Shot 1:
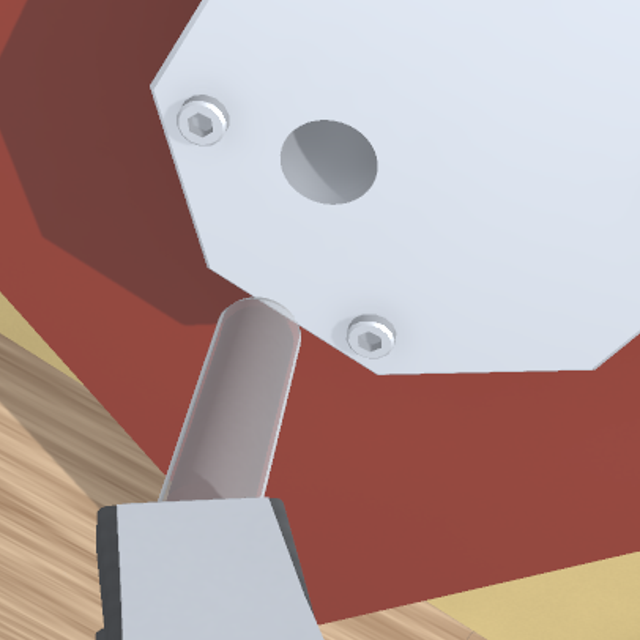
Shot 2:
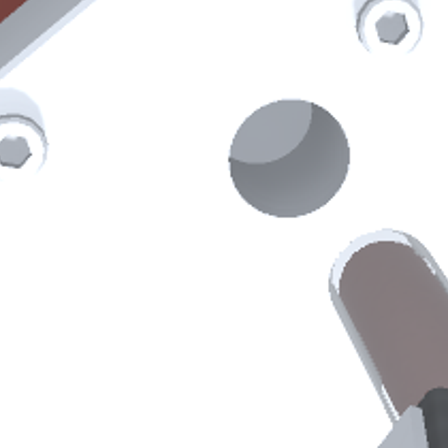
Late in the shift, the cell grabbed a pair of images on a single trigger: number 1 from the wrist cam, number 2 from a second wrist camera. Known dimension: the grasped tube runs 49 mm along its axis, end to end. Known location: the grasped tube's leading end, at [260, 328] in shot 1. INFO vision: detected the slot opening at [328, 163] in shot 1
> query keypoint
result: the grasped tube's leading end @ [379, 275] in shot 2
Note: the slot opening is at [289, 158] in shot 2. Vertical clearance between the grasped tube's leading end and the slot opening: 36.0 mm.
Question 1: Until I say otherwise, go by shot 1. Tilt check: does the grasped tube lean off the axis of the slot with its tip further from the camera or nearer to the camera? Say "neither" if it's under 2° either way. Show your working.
Tip at [260, 328]
20 mm back along its center line: [223, 455]
If it were straight, that would be at [208, 460]
The difference has a component of 9.7 px nearer to the camera
At about 7.32 px/mm, that's 9.7 / 7.32 = 1.3 mm
Its back end leans asin(1.3 / 20) = 4° that way, so its tip points further from the camera
=> Further

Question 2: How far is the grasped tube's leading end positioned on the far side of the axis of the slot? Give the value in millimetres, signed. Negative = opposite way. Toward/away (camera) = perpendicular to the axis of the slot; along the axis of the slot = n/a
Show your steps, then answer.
Shot 1: tip at [260, 328], slot at [328, 163]
Shot 2: tip at [379, 275], slot at [289, 158]
Let g be the gap along the axis, d the offset away from shot 1's camera, and s the offset to the right in shot 1
s ≈ -0.3 mm
In shot 1 it looks 18.3 mm out along the axis: 0.55 g + 0.84 d = 18.3
In shot 2 it looks 11.8 mm out along the axis: 0.29 g - 0.89 d + 0.36 s = 11.8
Solving: g = 35.9 mm, d = -1.7 mm
=> -1.7
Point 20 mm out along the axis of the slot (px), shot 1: [293, 253]
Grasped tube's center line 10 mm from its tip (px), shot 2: [410, 328]
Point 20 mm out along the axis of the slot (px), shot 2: [325, 214]
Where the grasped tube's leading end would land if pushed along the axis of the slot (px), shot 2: [304, 164]
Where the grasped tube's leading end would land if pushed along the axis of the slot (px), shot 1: [329, 152]

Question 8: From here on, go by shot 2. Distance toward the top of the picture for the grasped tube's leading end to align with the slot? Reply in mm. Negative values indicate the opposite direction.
0.7

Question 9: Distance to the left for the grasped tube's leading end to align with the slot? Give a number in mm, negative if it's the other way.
1.5

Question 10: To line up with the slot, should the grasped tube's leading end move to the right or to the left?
Left
